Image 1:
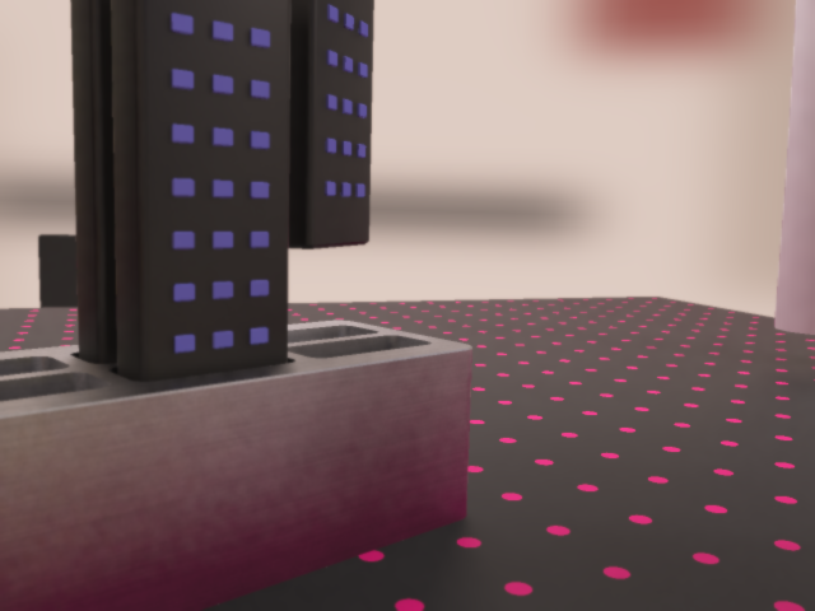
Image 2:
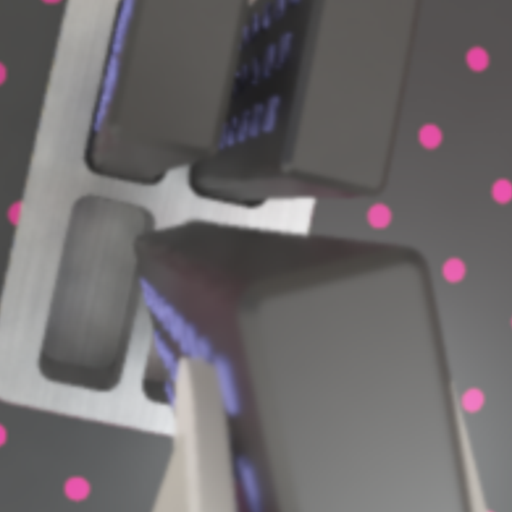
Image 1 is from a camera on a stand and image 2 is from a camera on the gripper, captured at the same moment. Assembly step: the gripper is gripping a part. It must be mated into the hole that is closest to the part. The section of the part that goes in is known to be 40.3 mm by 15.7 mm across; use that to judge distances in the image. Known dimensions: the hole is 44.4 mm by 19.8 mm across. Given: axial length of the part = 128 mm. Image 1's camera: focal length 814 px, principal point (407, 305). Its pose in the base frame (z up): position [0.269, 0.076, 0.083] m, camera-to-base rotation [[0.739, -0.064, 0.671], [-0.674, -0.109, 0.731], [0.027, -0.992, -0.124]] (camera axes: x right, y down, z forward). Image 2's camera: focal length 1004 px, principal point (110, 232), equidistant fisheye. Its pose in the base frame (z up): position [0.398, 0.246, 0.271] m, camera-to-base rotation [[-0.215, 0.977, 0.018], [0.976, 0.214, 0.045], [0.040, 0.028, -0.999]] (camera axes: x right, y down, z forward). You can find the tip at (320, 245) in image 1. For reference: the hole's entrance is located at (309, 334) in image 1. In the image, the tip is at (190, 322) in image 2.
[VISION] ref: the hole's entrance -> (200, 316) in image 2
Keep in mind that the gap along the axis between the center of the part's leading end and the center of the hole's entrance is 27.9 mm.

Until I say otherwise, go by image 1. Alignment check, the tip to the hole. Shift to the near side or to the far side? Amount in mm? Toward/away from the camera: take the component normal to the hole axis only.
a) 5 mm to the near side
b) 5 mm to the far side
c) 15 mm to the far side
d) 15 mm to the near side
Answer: b
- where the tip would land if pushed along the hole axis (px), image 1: (319, 337)

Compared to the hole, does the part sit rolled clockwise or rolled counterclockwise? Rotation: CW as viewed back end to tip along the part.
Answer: counterclockwise

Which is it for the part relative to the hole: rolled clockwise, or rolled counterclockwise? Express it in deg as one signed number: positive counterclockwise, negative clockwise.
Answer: 26

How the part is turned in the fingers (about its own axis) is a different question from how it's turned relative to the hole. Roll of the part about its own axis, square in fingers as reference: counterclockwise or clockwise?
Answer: counterclockwise
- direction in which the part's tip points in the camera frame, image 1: [-0.03, 0.99, 0.12]
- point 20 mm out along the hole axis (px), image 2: (212, 326)
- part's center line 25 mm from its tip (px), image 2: (207, 339)
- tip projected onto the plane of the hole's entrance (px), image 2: (176, 308)
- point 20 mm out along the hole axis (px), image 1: (310, 270)
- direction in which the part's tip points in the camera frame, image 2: [-0.04, -0.03, 1.00]

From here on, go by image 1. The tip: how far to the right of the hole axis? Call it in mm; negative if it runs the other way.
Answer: 3

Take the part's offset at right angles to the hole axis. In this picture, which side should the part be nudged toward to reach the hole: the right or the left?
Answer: It should be nudged toward the left.

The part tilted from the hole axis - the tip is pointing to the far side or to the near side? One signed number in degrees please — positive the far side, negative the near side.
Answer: 0
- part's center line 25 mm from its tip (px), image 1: (321, 162)
